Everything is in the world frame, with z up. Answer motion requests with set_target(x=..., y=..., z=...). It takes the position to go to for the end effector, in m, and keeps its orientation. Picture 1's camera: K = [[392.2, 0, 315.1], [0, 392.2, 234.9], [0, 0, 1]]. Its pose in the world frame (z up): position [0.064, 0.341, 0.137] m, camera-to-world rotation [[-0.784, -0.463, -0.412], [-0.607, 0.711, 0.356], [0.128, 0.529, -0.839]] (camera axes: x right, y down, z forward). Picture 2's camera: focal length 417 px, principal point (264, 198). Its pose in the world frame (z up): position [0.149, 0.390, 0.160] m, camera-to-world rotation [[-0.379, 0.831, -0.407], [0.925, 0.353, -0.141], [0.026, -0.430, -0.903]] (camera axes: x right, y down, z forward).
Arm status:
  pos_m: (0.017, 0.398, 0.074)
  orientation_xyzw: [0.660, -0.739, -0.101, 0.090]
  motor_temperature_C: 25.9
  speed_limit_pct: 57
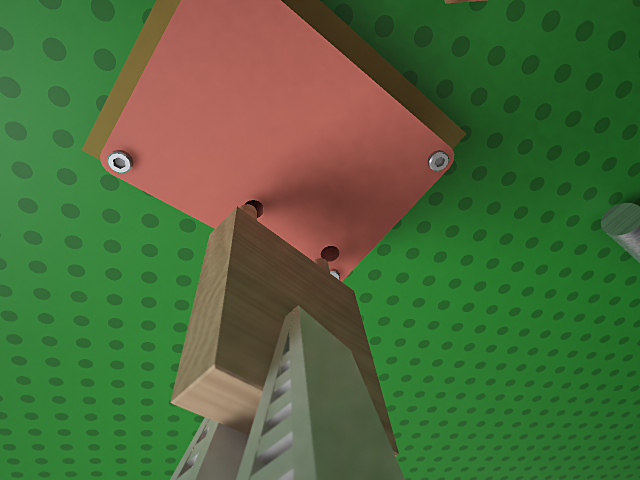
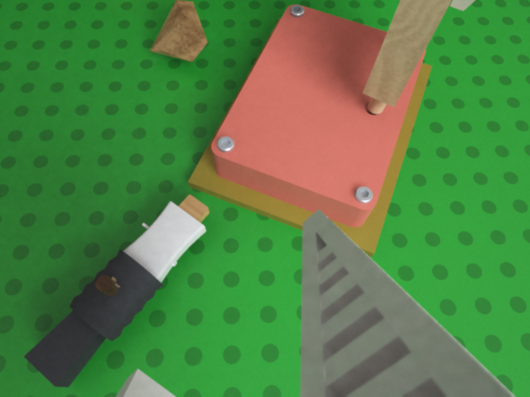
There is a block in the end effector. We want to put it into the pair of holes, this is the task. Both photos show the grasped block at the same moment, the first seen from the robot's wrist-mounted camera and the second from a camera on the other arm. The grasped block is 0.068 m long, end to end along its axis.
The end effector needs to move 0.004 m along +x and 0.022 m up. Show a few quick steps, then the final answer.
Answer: Now at (0.017, 0.398, 0.074)
Move by (0.004, 0.000, 0.022)
x: 0.017 + 0.004 = 0.021
y: 0.398 + 0.000 = 0.398
z: 0.074 + 0.022 = 0.096
So: set_target(x=0.021, y=0.398, z=0.096)
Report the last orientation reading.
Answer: [0.660, -0.739, -0.101, 0.090]
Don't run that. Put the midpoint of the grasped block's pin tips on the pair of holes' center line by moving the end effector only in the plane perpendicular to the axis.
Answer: set_target(x=0.015, y=0.395, z=0.074)
